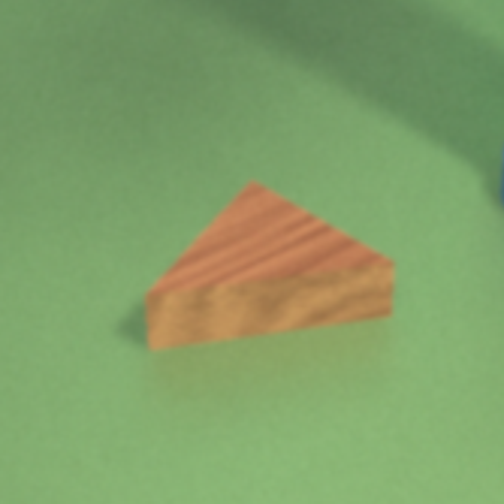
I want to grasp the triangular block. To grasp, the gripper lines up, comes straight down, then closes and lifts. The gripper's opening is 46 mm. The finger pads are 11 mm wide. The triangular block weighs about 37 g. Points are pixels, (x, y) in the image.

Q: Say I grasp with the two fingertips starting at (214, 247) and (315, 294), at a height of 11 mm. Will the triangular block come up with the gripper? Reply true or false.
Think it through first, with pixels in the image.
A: Way in: a finger hits the triangular block at (346, 269).
Answer: false
